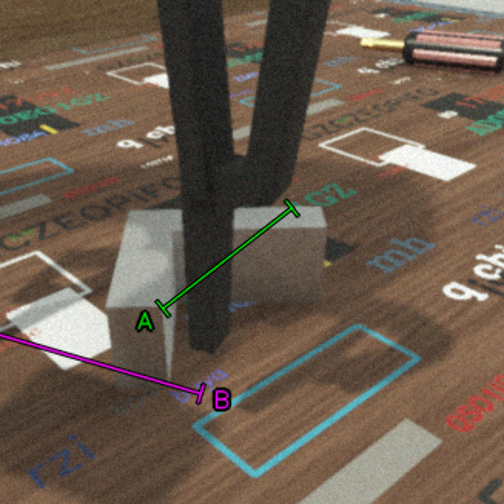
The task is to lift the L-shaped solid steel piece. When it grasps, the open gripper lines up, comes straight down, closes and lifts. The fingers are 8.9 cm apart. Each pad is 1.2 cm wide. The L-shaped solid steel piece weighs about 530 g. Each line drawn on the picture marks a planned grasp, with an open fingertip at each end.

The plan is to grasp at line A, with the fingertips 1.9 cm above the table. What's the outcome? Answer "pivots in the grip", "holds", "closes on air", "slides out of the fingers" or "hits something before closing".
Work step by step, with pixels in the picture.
Open fingertips: [162, 308] and [291, 208]
Way in: a finger hits the L-shaped solid steel piece at [164, 289].
Answer: hits something before closing
